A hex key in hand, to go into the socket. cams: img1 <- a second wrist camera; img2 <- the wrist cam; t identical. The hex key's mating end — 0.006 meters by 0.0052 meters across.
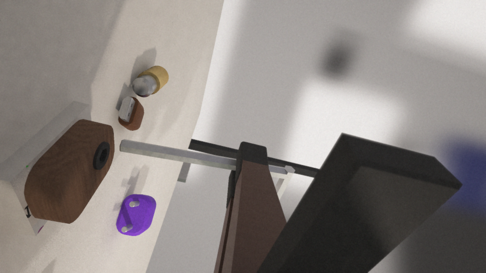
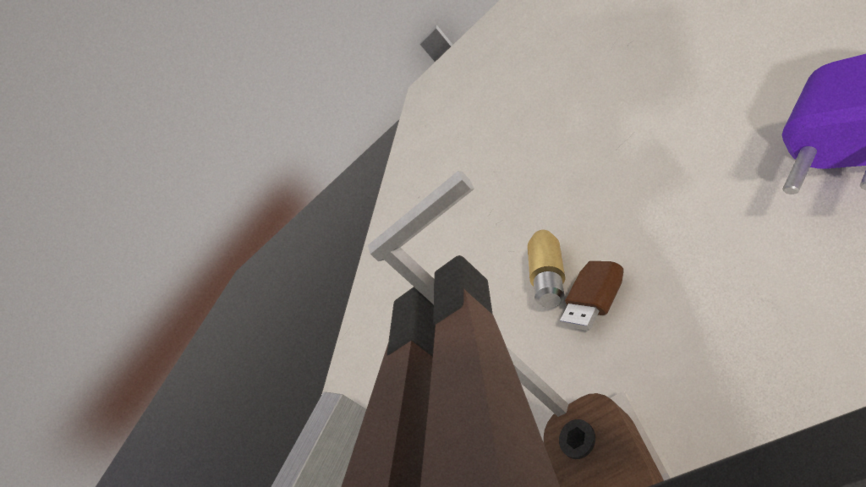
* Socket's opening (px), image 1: (103, 156)
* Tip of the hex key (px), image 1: (121, 145)
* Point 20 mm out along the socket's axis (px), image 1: (152, 166)
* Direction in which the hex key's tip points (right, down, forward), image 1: [-0.96, -0.19, -0.20]
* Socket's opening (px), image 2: (575, 437)
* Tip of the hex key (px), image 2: (561, 408)
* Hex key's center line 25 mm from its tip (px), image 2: (513, 364)
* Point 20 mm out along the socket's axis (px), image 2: (537, 407)
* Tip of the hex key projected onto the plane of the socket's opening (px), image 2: (567, 413)
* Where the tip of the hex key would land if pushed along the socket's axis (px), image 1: (112, 143)

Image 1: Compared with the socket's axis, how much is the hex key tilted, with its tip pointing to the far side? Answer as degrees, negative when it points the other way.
-3

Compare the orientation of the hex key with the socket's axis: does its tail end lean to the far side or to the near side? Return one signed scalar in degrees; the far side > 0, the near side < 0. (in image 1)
3

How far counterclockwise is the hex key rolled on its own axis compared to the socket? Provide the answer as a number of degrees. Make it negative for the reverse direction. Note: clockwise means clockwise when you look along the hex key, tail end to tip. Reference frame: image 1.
-5

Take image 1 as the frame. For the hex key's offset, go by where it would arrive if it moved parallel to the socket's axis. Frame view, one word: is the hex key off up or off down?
up

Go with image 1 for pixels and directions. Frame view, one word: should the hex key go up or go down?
down

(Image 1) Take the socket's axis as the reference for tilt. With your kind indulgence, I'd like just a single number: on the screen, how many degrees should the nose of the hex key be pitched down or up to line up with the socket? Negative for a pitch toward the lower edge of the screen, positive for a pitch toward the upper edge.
+3°

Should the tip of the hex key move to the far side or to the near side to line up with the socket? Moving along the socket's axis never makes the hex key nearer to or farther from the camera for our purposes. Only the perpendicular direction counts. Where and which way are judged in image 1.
Near side

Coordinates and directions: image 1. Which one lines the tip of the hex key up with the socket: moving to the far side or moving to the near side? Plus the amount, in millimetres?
6.0 mm to the near side

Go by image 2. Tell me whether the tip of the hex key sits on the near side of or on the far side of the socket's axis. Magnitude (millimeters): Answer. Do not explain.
7.5 mm to the far side

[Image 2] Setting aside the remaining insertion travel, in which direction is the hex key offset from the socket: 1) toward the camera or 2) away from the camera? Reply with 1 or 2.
2
